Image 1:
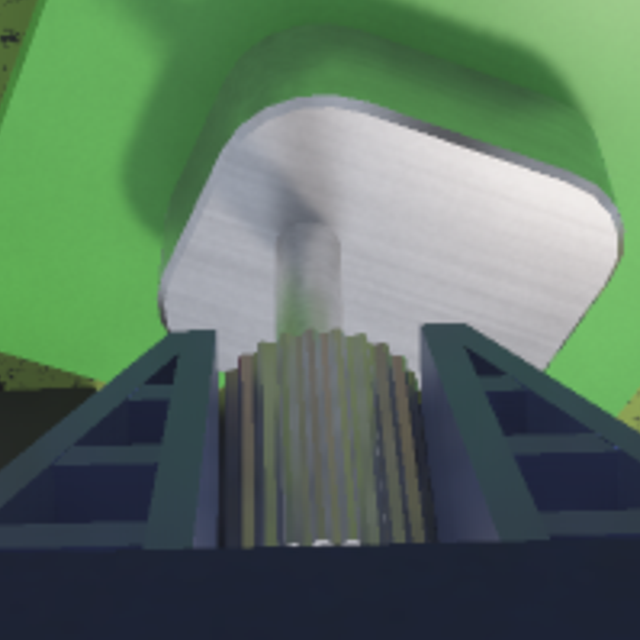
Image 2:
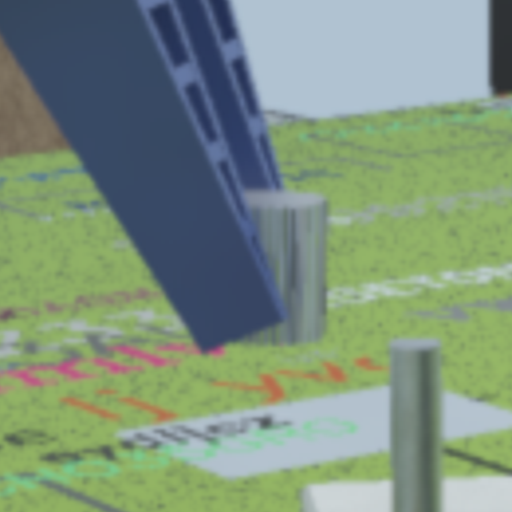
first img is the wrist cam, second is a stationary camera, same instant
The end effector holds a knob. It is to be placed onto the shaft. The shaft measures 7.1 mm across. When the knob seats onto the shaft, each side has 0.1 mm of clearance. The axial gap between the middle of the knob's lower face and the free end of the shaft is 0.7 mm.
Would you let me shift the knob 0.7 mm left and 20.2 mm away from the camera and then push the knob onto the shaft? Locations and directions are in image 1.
Not yet. Swing the knob's tail end 2° toward the camera, pivoting on its leading end. Then make that move, and push it straight on.
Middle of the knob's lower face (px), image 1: [319, 399]
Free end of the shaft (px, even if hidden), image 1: [314, 562]
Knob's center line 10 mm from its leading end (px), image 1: [325, 505]
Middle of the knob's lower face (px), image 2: [268, 334]
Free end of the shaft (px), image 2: [415, 343]
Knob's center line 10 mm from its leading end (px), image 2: [269, 262]
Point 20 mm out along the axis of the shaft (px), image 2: [413, 197]
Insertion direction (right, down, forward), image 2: [0.04, 0.97, 0.23]
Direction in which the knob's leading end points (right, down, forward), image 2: [0.00, 0.98, 0.22]
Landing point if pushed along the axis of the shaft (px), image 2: [268, 339]
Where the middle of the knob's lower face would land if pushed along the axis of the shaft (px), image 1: [319, 393]
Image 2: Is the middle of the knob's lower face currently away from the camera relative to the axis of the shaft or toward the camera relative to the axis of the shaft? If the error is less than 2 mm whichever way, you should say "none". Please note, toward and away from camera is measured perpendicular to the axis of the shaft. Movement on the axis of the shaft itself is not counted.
Away
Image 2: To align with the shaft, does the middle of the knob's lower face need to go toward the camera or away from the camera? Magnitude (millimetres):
4.2 mm toward
